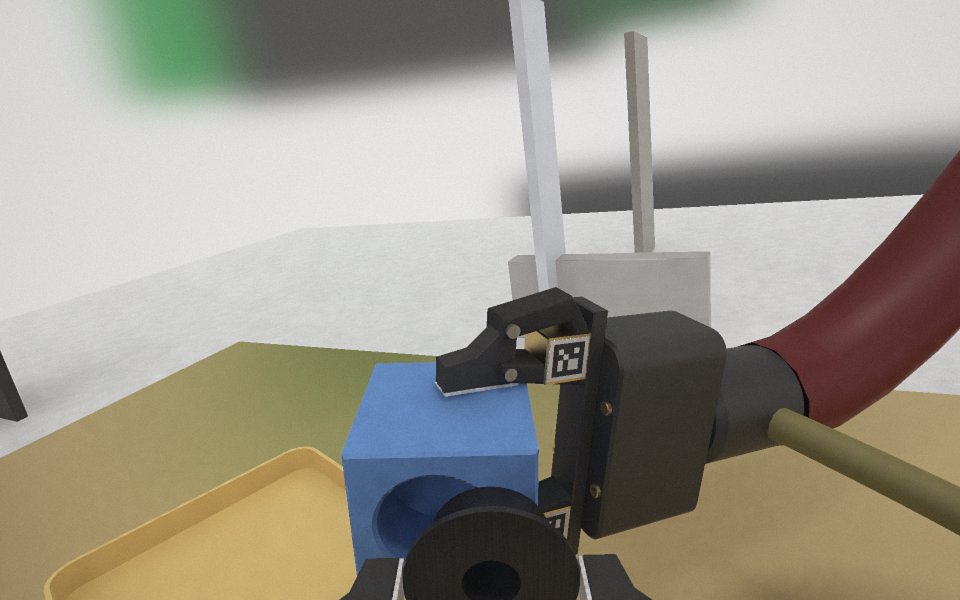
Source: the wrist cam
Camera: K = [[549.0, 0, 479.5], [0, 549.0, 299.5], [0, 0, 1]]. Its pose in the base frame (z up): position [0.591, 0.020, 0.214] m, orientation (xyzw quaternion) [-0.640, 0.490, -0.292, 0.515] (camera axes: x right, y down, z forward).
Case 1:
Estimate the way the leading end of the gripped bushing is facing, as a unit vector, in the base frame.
[0.94, 0.35, 0.04]
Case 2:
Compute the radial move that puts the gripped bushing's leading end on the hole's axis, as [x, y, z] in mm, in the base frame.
[-5.6, 14.2, 4.2]
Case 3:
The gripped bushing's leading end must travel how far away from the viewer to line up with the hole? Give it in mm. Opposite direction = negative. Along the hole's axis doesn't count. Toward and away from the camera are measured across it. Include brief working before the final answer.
Leading end at (490, 535), hole at (435, 527)
Gap along the axis ≈ 0.8 mm
Pushed straight in, it lands at (490, 533)
Its miss has a component of 4.5 px away from the viewer
Scale that way ≈ 2.77 px/mm
Offset = 4.5 / 2.77 = 1.6 mm
Answer: -1.6
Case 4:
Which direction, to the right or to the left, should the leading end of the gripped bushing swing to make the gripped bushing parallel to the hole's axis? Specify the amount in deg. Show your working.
Leading end at (490, 535)
10 mm back along its center line: (490, 562)
If it were straight, that would be at (491, 562)
The difference has a component of 0.3 px to the left
At about 3.68 px/mm, that's 0.3 / 3.68 = 0.1 mm
Its tail end leans asin(0.1 / 10) = 1° that way, so its leading end points to the right
Answer: 1° left
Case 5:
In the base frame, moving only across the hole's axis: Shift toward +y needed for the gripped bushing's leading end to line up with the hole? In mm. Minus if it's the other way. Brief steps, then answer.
Move to the right ≈ -15.7 mm, along [0.36, -0.92, -0.16]
Move away from the viewer ≈ -1.6 mm, along [-0.02, 0.17, -0.99]
y: -15.7 × -0.92 + -1.6 × 0.17 = 14.2 mm
Answer: +14.2
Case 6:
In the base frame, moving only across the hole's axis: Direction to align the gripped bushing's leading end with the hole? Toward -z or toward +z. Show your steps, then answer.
Move to the right ≈ -15.7 mm, along [0.36, -0.92, -0.16]
Move away from the viewer ≈ -1.6 mm, along [-0.02, 0.17, -0.99]
z: -15.7 × -0.16 + -1.6 × -0.99 = 4.1 mm
Answer: +z
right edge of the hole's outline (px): (495, 529)
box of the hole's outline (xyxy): [376, 478, 495, 573]
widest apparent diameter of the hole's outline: 119 px
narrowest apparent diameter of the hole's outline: 95 px
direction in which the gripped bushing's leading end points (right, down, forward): [0.00, -0.34, 0.94]
